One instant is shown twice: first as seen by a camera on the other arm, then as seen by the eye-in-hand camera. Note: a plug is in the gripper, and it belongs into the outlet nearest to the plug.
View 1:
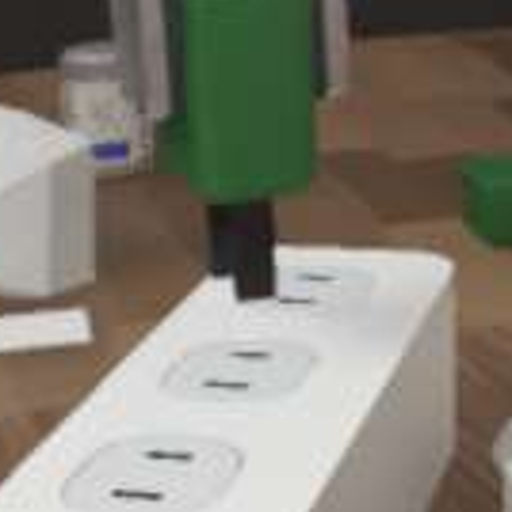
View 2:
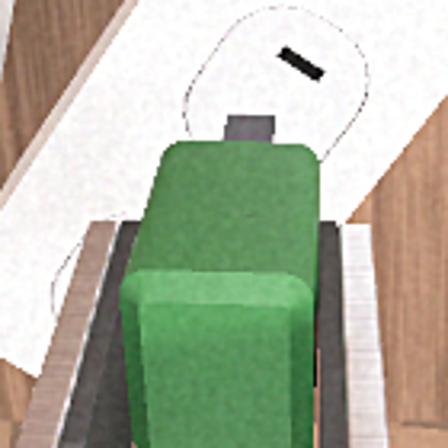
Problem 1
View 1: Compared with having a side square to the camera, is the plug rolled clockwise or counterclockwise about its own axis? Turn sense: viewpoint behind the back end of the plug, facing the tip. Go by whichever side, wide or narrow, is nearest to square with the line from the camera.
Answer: counterclockwise
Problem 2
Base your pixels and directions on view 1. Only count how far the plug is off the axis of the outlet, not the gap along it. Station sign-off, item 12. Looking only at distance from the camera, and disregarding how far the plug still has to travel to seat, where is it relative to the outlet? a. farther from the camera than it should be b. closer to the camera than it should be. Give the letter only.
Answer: a
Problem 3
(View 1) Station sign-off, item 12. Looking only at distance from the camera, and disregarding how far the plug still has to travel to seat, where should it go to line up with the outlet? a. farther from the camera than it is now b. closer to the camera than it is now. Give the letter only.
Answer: b
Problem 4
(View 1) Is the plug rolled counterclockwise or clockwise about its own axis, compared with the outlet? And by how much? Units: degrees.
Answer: counterclockwise, 34°
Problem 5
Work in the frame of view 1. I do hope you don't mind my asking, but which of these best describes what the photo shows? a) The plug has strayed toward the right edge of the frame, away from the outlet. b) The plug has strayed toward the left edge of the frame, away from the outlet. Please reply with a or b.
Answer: a
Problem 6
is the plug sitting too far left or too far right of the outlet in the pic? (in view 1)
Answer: too far right
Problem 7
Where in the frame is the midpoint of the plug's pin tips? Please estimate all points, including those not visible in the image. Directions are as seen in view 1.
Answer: (243,288)
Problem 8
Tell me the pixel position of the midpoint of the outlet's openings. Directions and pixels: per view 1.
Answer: (239,369)
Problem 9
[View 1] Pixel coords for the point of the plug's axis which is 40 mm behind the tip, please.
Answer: (230,32)
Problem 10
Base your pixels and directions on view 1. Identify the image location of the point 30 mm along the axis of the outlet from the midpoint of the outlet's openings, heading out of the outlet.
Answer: (227,181)
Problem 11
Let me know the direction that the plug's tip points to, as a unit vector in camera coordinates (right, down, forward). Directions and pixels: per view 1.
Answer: [0.06, 0.92, 0.39]
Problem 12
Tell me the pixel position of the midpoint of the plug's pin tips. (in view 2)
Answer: (252,161)
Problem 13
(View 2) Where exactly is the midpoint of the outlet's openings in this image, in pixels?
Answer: (275,98)
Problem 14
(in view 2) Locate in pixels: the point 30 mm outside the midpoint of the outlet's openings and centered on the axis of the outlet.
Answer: (265,199)
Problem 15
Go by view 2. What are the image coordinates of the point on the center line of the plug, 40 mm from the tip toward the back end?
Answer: (225,332)
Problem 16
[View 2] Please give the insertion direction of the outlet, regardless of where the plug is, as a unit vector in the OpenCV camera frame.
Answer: [0.01, -0.29, 0.96]
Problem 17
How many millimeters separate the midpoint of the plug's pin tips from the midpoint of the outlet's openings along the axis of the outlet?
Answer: 11.6 mm
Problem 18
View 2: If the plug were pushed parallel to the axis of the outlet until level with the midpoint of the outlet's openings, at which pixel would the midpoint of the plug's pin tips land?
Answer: (257,125)
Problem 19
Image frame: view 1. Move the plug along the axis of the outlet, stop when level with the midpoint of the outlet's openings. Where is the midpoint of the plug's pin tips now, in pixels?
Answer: (247,358)
